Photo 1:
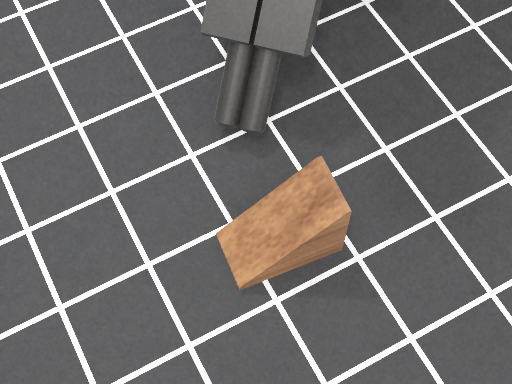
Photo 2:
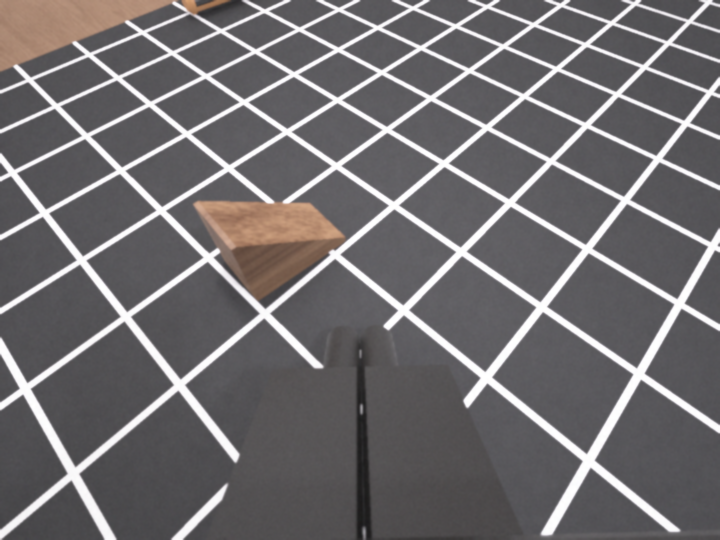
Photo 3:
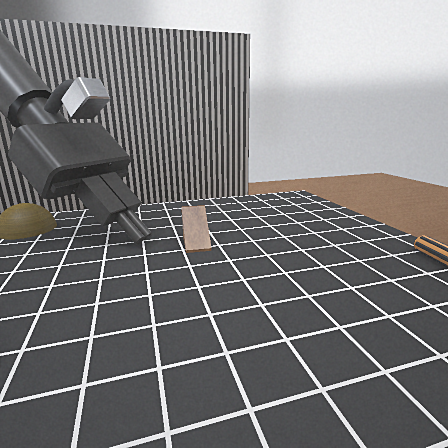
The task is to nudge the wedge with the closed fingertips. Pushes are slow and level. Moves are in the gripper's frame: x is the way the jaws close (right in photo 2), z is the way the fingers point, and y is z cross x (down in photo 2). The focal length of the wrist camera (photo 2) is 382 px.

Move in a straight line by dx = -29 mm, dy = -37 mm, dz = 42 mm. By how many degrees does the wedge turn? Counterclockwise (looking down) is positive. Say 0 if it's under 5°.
48

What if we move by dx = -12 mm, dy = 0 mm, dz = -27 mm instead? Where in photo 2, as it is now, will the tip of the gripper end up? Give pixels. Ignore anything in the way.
[319, 380]

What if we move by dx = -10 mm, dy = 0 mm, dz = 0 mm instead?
[333, 340]

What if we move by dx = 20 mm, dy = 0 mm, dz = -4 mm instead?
[416, 342]

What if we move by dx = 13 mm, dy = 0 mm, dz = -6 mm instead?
[397, 345]

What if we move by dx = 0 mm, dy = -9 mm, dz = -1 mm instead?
[359, 319]
